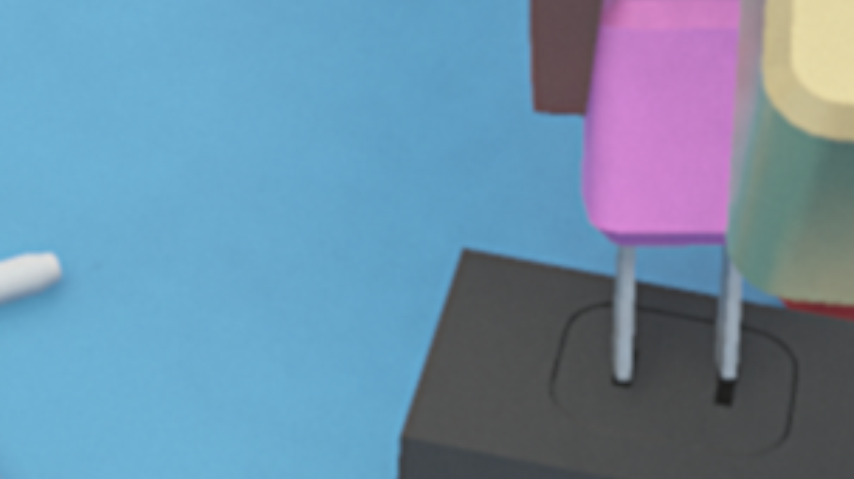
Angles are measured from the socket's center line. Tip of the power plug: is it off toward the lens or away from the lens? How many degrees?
Toward the lens, 18.4°
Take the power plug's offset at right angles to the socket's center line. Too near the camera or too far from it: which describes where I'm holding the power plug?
Too near the camera.
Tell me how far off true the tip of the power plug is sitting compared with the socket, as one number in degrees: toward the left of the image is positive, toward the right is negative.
-7.6°
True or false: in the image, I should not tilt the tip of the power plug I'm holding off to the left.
False
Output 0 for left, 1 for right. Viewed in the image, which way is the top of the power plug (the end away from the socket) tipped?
0
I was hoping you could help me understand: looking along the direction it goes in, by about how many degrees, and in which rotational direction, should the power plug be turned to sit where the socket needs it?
12.9° clockwise
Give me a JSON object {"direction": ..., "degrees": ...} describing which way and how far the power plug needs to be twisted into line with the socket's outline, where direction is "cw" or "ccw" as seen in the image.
{"direction": "cw", "degrees": 12.9}
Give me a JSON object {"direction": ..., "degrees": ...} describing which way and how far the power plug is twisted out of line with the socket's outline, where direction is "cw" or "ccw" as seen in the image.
{"direction": "ccw", "degrees": 12.9}
